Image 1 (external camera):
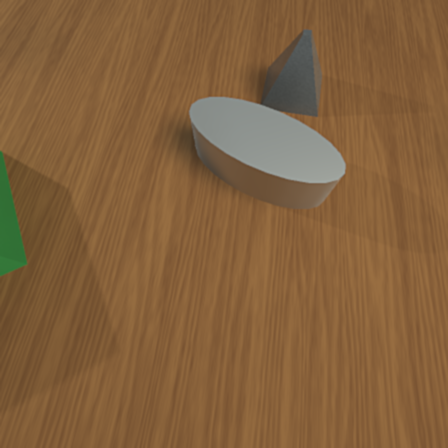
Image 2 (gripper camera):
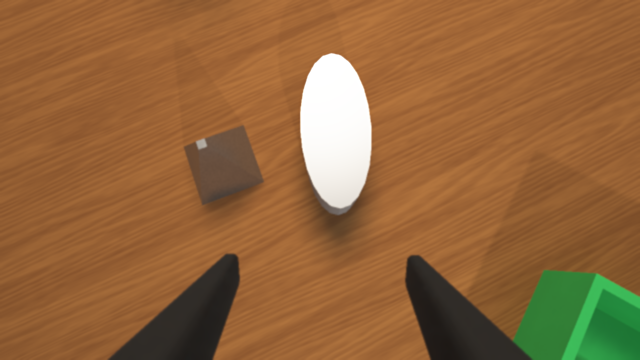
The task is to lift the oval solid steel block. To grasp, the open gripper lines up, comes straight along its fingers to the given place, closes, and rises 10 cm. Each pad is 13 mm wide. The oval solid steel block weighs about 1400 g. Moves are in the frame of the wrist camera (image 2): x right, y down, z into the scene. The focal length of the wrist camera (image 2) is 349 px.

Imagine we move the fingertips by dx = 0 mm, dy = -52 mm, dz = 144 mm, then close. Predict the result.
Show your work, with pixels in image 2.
Open fingertips: (283, 150) and (359, 151)
Their height above the table: 21 mm
Way in: a finger hits the oval solid steel block at (363, 166).
Answer: A finger hits the oval solid steel block on the way in.

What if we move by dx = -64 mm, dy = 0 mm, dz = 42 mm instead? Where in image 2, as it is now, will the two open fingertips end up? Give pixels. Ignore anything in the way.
(123, 245) and (245, 246)

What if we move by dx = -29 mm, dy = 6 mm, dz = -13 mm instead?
(133, 300) and (319, 302)

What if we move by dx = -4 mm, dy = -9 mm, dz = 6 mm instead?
(233, 238) and (392, 240)

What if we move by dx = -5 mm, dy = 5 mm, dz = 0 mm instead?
(225, 283) and (391, 285)

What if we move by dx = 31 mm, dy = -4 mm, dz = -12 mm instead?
(331, 264) and (517, 266)

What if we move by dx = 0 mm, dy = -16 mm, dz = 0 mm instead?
(239, 221) and (405, 222)
